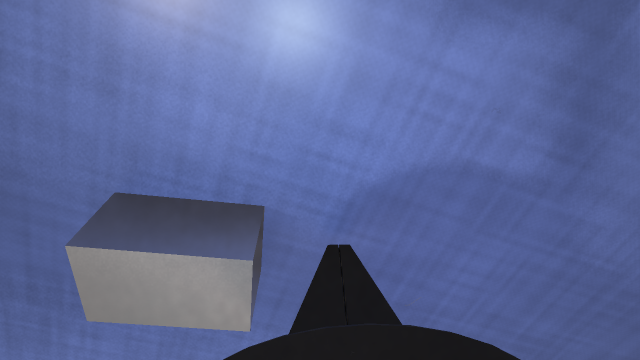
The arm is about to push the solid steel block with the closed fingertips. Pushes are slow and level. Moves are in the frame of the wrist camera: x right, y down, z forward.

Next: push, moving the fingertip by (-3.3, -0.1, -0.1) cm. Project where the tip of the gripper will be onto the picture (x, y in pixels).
(249, 247)

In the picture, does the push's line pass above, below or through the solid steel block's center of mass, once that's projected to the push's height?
Through it

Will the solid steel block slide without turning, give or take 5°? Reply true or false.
true

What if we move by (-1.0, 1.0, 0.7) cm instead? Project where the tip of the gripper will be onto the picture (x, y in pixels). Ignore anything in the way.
(312, 271)

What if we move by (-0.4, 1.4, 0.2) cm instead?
(327, 286)

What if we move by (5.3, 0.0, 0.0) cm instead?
(478, 250)
